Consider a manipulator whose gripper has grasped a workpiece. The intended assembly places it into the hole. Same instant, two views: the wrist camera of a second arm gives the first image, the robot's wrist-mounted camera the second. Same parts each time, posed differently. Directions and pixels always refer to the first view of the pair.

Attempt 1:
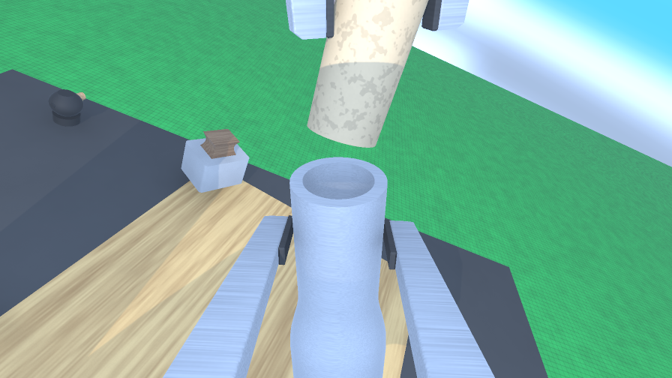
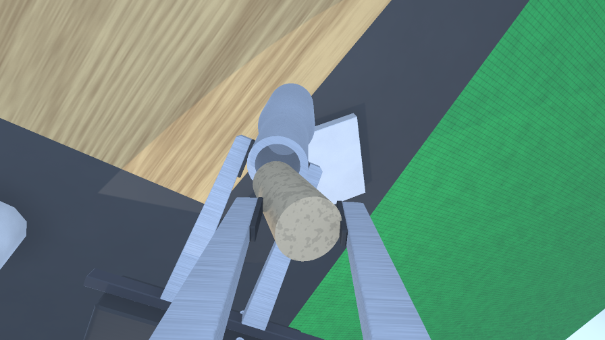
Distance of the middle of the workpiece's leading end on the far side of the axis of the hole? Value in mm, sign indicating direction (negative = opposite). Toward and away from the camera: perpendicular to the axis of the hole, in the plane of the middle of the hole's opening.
-1.7
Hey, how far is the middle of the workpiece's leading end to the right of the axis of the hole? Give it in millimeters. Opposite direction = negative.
0.8
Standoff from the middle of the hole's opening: 14.1 mm

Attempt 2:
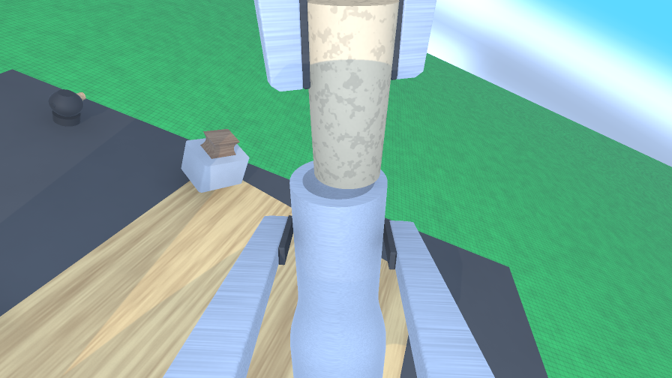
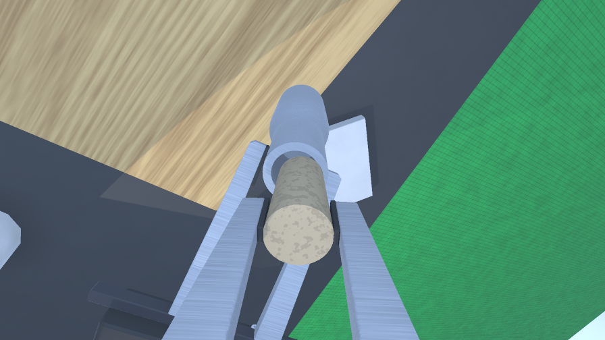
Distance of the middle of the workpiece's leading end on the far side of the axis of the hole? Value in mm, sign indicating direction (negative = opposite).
0.4
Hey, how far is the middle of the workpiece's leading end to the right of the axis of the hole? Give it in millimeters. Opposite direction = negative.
2.3
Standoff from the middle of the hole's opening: 2.3 mm
